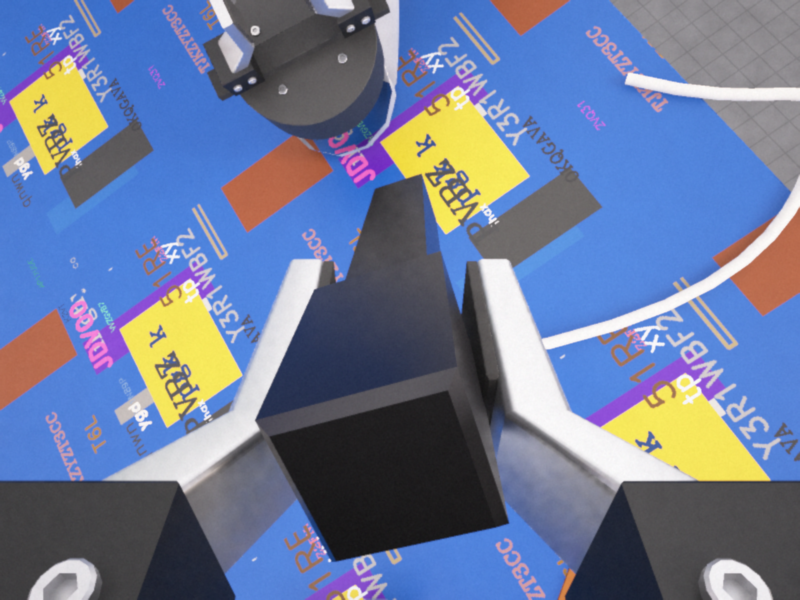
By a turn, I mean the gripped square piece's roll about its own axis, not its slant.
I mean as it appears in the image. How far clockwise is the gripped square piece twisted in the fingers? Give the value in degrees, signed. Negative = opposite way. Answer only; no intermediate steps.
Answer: -18

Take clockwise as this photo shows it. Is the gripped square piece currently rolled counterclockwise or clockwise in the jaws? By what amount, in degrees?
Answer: counterclockwise, 18°
